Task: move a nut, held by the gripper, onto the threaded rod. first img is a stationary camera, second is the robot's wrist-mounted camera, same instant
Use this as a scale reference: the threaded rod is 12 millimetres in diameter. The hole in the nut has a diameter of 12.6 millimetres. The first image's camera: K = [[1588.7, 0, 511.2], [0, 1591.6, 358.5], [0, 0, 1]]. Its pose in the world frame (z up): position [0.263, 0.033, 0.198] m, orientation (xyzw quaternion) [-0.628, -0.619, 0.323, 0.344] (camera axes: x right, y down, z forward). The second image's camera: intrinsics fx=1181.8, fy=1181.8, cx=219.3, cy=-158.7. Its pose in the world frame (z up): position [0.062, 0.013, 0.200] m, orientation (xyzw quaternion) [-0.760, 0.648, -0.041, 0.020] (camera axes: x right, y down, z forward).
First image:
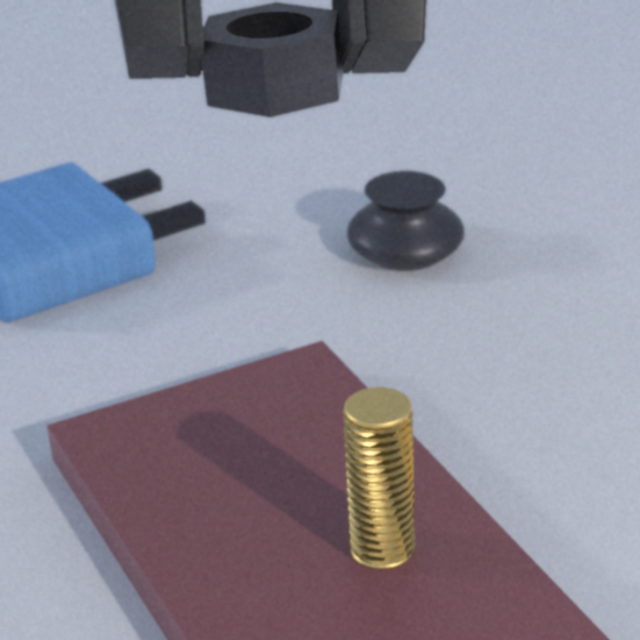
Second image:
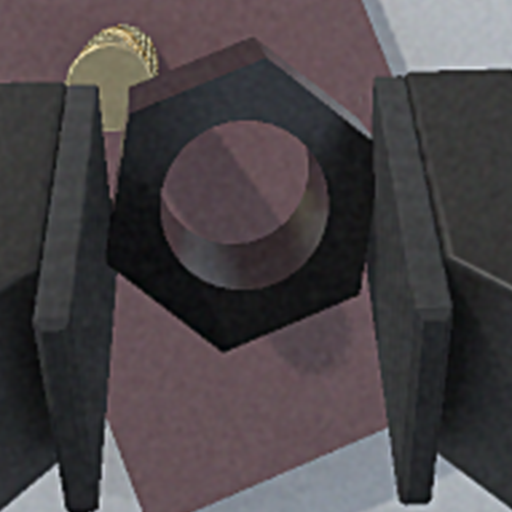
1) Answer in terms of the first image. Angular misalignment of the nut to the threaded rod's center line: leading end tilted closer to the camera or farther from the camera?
closer
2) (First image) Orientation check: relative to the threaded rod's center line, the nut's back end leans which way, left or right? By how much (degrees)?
2° left
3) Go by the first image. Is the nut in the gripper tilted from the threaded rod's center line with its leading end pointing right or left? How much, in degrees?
2° right
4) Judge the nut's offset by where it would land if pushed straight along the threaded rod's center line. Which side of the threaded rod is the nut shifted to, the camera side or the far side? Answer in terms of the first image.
The camera side, 1 mm.
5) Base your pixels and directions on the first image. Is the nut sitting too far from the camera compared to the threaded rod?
No
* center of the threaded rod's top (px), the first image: [378, 405]
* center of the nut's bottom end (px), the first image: [276, 91]
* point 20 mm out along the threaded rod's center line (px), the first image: [374, 305]
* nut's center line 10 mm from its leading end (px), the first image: [269, 26]
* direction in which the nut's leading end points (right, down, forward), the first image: [0.03, 0.87, 0.49]
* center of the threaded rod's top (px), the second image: [109, 87]
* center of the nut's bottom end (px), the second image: [233, 168]
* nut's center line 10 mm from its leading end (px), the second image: [244, 204]
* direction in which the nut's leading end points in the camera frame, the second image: [-0.07, 0.01, 1.00]
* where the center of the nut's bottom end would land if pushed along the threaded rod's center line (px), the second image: [212, 83]
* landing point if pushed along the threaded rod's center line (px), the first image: [298, 414]
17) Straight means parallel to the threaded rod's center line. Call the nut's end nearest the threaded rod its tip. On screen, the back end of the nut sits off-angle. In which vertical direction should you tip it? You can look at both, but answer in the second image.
Up
